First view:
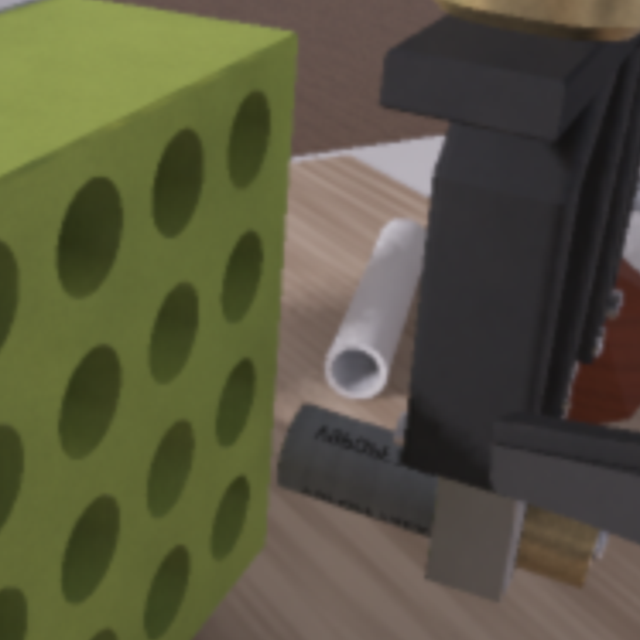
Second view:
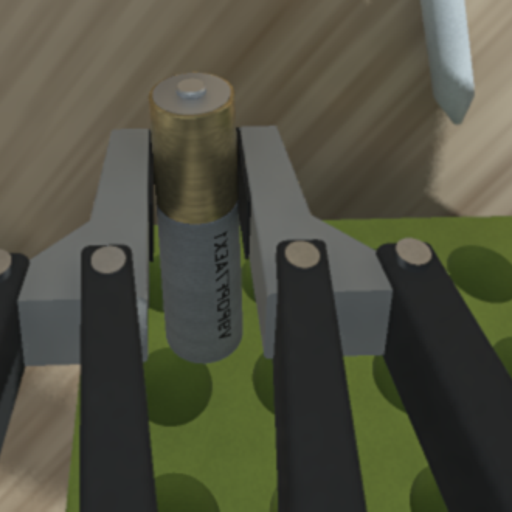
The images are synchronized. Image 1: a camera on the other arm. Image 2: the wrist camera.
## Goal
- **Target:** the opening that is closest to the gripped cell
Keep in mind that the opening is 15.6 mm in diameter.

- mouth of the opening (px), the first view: (236, 403)
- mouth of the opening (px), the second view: (171, 384)
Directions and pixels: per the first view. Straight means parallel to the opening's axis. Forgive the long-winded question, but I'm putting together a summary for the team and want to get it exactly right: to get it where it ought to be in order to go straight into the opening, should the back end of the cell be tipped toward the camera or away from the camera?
Toward
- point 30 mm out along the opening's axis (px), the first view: (405, 447)
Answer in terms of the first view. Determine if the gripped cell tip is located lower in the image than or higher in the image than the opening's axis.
lower
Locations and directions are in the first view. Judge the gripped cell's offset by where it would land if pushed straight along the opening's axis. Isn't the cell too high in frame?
No
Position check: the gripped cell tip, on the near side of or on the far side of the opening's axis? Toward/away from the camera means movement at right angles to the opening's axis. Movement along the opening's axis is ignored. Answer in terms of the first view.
near side
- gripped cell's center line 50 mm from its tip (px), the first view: (596, 545)
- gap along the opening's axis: 12.8 mm
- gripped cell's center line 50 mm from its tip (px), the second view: (191, 92)
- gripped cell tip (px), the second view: (204, 331)
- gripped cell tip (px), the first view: (291, 444)
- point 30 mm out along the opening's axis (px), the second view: (170, 267)
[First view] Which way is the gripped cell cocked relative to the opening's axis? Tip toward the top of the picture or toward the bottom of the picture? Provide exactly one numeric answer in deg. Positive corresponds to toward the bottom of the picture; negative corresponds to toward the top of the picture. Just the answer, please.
-3.1
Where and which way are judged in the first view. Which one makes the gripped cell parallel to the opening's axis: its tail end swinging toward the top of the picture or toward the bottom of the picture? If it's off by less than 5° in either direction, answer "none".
none
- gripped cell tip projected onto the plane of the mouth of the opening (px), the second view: (203, 378)
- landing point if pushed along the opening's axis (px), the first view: (220, 424)
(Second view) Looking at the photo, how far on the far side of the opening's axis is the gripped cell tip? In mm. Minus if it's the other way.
1.2
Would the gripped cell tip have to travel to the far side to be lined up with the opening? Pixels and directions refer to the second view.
no
